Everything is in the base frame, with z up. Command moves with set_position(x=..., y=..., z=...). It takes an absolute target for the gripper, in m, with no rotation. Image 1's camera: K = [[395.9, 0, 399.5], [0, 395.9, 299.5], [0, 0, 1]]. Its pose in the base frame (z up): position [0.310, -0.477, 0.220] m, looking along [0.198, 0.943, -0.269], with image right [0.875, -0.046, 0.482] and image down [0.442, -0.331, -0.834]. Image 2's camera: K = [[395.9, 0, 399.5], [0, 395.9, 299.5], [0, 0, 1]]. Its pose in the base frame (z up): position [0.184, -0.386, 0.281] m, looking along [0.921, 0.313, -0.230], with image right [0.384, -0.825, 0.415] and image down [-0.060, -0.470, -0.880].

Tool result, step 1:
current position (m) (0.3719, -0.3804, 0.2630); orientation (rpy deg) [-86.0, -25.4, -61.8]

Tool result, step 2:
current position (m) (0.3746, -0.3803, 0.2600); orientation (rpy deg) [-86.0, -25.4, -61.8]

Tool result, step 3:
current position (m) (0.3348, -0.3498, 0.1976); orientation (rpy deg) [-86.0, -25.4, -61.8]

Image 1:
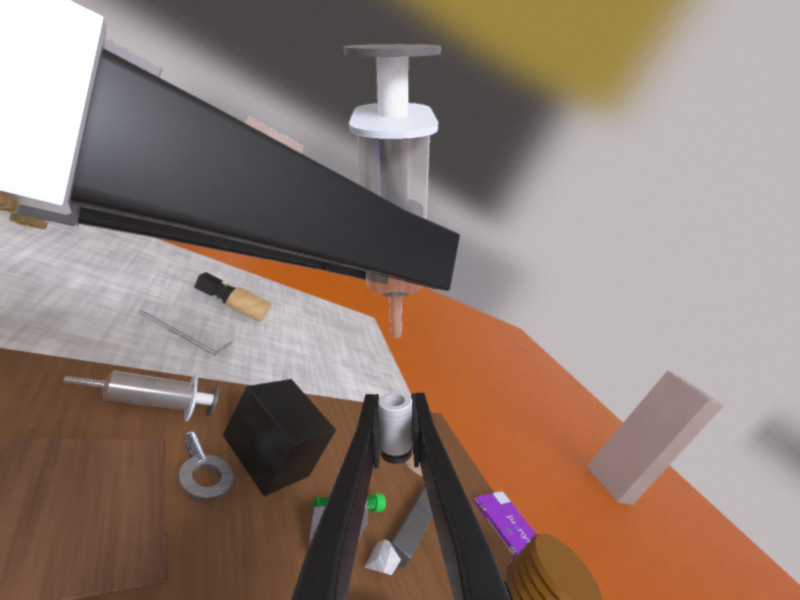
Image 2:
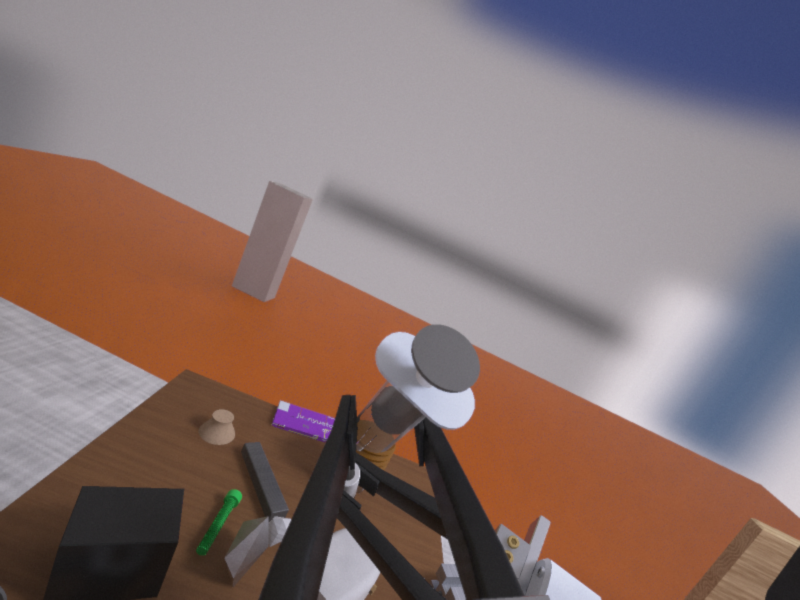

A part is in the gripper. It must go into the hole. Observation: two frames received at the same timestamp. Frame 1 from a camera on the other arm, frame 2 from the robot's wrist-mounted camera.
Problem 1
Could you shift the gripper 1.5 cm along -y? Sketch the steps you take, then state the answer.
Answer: Now at (0.3348, -0.3498, 0.1976)
Move by (0.0000, -0.0150, 0.0000)
x: 0.3348 + 0.0000 = 0.3348
y: -0.3498 - 0.0150 = -0.3648
z: 0.1976 + 0.0000 = 0.1976
=> set_position(x=0.3348, y=-0.3648, z=0.1976)
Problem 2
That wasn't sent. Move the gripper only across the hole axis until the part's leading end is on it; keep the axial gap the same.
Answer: set_position(x=0.3341, y=-0.3469, z=0.1972)
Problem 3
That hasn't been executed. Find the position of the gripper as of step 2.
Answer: (0.3746, -0.3803, 0.2600)
